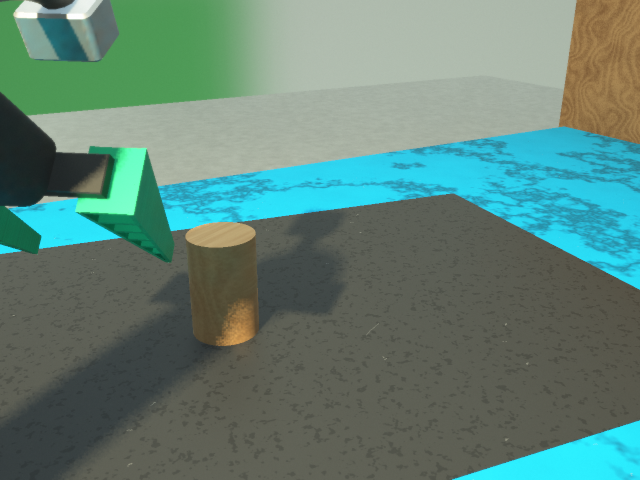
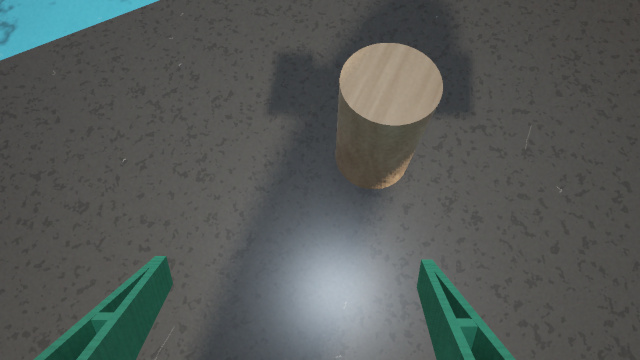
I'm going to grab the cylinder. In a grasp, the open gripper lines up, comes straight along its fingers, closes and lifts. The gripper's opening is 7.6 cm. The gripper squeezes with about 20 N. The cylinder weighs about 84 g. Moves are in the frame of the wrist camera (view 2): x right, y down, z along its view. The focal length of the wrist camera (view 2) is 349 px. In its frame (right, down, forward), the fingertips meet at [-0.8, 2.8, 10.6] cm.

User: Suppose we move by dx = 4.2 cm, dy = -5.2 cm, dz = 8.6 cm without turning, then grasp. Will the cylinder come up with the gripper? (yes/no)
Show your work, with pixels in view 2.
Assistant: Open fingertips: [312, 136] and [450, 137]
Their height above the table: 4.2 cm
Way in: clear.
The fingers overlap it by 2.3 cm from their tips.
Width at the pads: 4.6 cm
Once gripped, the pads press on it about 15° from head-on.
Weight: about 84 g
Center of mass: [379, 125]
The pads can hold that.
Answer: yes
